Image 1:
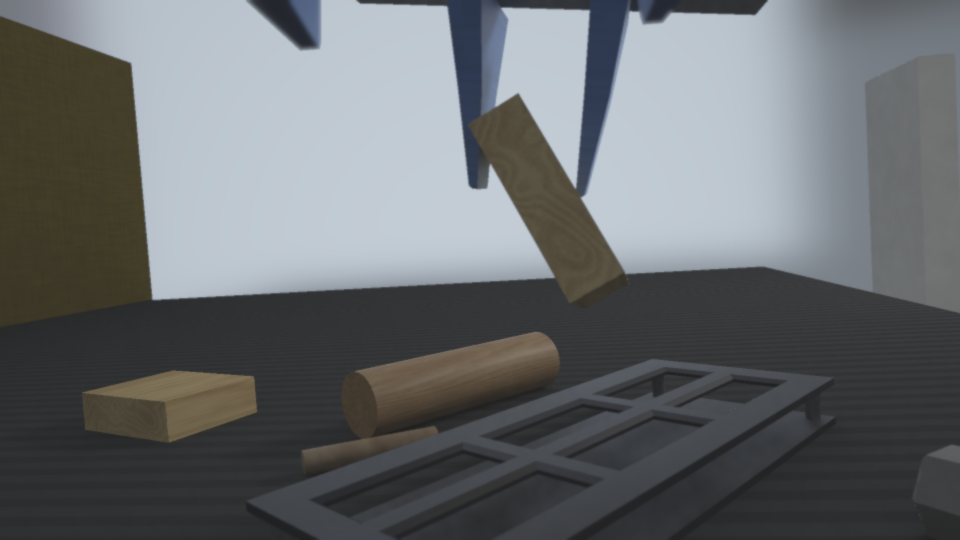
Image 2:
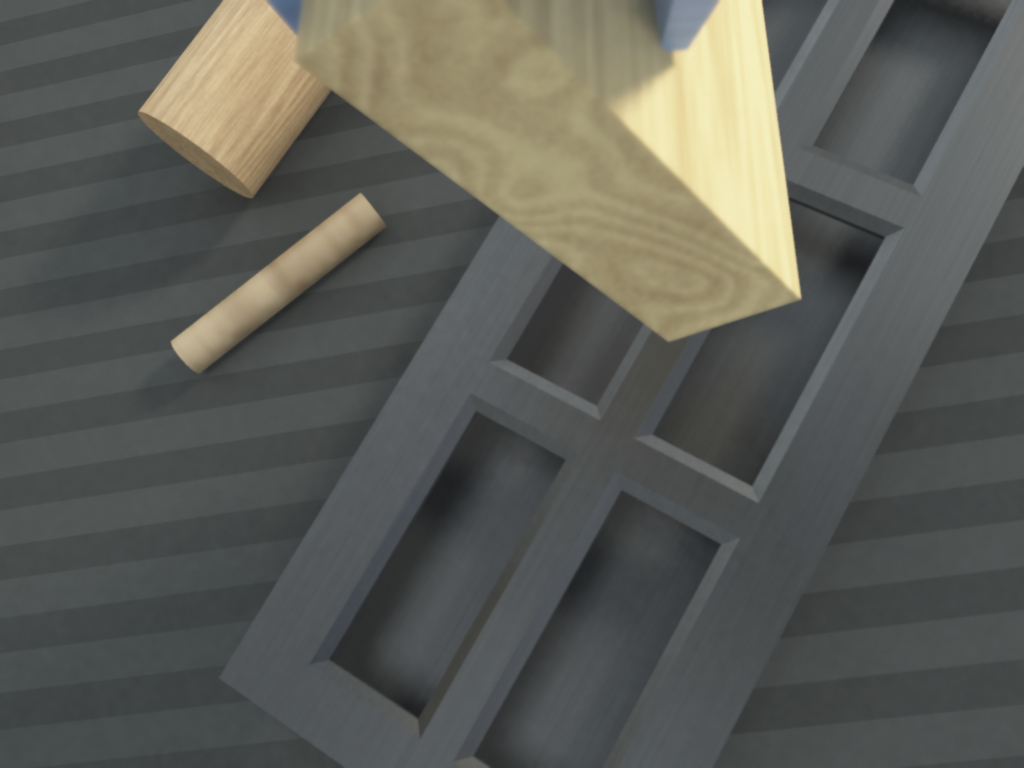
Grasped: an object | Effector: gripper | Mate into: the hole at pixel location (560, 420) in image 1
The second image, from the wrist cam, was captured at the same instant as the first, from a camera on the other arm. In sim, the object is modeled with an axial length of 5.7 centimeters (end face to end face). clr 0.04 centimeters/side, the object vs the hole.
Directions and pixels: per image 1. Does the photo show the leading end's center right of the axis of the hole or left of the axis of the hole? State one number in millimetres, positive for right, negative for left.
14.7
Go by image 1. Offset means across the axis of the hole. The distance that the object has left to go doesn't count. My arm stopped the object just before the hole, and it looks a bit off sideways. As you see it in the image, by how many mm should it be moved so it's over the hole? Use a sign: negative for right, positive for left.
+14.7 mm
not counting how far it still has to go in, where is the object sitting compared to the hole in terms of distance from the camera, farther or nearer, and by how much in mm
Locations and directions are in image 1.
nearer, 6.2 mm
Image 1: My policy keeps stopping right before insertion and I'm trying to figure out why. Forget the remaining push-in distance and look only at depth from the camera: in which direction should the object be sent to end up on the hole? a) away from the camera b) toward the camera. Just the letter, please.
a
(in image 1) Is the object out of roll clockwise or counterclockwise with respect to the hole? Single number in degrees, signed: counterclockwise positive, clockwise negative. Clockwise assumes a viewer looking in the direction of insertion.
34
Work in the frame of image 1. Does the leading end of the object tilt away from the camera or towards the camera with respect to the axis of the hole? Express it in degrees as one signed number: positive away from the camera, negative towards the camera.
-12
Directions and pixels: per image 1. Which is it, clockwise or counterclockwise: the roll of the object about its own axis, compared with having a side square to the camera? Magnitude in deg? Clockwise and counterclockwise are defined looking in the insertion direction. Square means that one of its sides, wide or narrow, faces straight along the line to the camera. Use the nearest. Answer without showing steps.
Clockwise, 2°
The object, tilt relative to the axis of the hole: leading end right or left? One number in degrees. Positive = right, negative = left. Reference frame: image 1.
26
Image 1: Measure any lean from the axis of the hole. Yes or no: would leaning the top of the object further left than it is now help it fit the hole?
no
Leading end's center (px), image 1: [602, 292]
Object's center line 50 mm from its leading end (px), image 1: [519, 149]
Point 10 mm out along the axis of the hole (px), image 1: [558, 388]
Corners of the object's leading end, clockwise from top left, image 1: [569, 303], [625, 272], [629, 283], [584, 308]
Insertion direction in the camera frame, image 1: [0.07, 1.00, 0.05]
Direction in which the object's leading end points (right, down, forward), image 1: [0.47, 0.86, -0.20]
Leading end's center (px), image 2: [716, 162]
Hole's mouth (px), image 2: [618, 262]
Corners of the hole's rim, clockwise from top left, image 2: [638, 130], [730, 168], [595, 404], [505, 356]
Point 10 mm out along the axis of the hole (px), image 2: [612, 237]
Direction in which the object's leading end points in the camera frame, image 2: [0.62, 0.35, 0.71]
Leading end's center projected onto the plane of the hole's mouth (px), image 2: [714, 281]
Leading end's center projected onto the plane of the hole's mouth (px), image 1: [610, 425]
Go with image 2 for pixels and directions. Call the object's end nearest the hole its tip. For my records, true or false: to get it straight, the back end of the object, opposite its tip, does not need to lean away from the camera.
True
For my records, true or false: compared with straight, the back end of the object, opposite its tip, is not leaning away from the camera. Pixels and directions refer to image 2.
False
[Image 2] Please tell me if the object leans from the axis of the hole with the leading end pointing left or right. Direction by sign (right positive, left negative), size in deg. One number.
27
